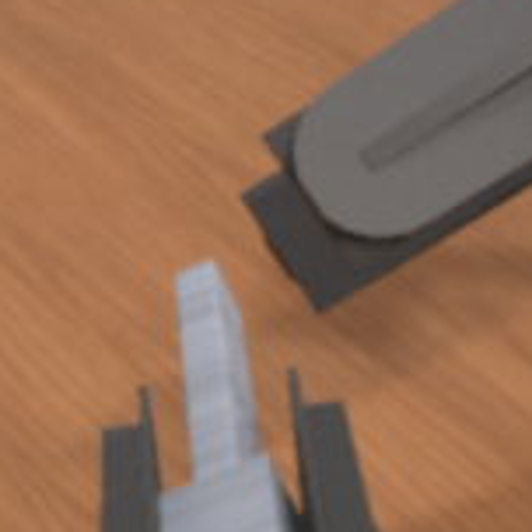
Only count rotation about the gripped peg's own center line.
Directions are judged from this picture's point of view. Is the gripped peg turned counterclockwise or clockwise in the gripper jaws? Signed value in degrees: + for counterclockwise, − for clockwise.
18
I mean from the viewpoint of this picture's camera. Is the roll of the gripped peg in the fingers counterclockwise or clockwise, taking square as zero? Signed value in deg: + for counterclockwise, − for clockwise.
18
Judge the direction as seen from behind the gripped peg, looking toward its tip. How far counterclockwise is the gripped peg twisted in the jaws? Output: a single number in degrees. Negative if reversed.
18
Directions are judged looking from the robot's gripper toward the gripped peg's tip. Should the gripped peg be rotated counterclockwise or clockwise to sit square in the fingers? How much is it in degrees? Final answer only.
clockwise, 18°
